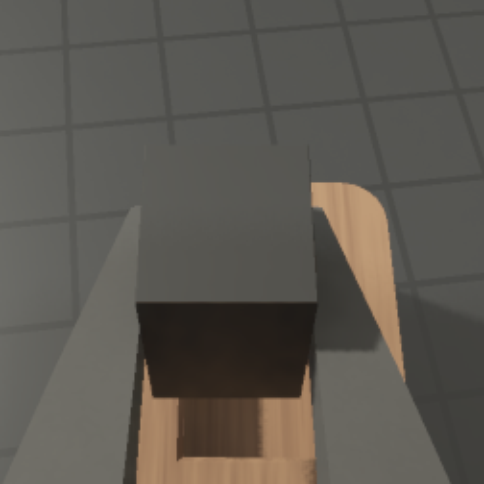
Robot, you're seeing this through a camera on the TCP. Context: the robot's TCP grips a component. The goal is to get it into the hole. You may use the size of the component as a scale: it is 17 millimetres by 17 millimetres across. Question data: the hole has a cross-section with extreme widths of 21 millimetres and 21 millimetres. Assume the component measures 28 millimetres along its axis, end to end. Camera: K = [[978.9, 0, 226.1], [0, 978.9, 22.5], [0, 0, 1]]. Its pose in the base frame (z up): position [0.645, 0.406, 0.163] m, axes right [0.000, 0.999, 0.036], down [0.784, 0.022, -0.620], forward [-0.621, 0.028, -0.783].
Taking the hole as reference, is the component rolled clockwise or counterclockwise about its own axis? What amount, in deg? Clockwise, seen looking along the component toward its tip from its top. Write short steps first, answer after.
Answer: Across its tip, its midline runs from [156, 326] to [297, 326]
Matched to the hole, that would run from [156, 326] to [297, 326]
So it's rolled about 0°
=> 0°

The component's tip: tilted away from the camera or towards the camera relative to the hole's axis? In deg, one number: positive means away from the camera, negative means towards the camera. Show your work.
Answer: If it were straight, the component would be seen about 21° from end-on
It's seen about 21° from end-on
Its top leans 21 - 21 = 0°
=> 0

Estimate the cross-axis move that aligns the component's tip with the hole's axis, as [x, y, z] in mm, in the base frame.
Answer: [-0.5, 5.5, 0.0]

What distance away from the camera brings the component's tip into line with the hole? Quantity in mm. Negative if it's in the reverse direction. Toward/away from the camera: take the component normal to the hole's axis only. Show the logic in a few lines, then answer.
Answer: Tip at [226, 326], hole at [262, 374]
Gap along the axis ≈ 18.1 mm
Pushed straight in, it lands at [221, 377]
Its miss has a component of 9.7 px towards the camera
Scale that way ≈ 7.41 px/mm
Offset = 9.7 / 7.41 = 1.3 mm
=> 1.3

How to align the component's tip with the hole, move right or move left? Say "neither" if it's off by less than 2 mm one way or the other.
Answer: Right

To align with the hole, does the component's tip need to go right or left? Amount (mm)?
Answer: 5.4 mm right

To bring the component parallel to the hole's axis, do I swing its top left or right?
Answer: Right

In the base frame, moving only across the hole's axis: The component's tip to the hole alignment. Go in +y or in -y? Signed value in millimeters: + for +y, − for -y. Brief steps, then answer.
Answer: Move right ≈ 5.4 mm, along [0.15, 0.99, 0.00]
Move away from the camera ≈ 1.3 mm, along [-0.99, 0.15, 0.00]
y: 5.4 × 0.99 + 1.3 × 0.15 = 5.5 mm
=> 5.5

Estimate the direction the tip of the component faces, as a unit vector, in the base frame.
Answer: [0.00, 0.04, -1.00]

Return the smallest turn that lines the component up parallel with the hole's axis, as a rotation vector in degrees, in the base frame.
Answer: [-2, 0, 0]

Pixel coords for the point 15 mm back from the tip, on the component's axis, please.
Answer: [226, 275]

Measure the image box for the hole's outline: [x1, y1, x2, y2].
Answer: [182, 299, 345, 457]

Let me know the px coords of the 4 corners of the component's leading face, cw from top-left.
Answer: [159, 260], [294, 260], [300, 399], [152, 399]

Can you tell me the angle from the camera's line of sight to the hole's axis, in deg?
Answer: 19

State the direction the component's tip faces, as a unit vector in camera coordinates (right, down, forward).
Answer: [0.00, 0.62, 0.79]

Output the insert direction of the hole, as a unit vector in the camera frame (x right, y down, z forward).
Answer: [-0.04, 0.62, 0.78]

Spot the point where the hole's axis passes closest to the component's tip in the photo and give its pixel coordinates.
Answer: [272, 323]
